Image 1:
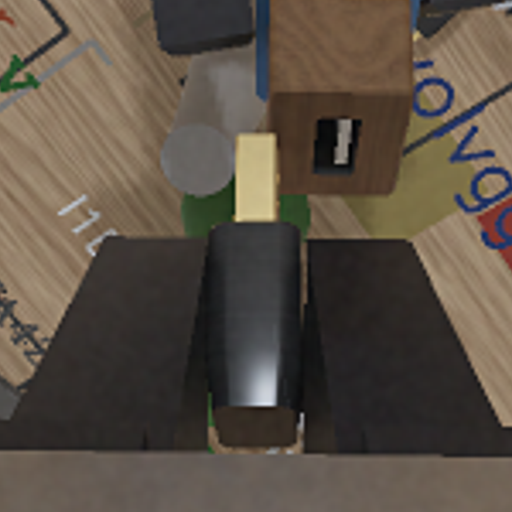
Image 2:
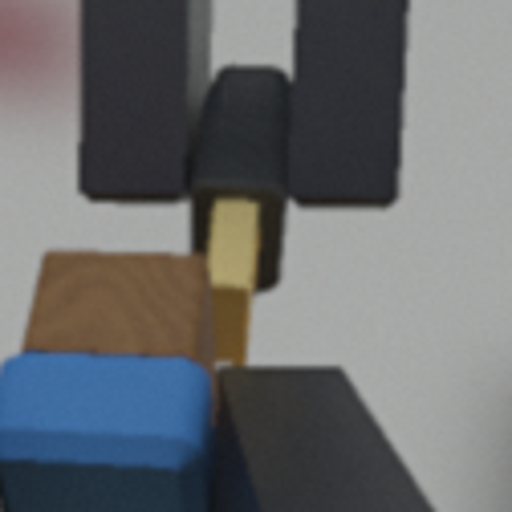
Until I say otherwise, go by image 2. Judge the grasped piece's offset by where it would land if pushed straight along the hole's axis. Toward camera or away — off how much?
1 mm toward the camera.
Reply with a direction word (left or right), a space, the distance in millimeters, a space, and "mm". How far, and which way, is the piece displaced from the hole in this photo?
right 9 mm
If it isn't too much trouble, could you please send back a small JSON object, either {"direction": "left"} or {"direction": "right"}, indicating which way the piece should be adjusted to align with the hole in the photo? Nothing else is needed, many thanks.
{"direction": "left"}
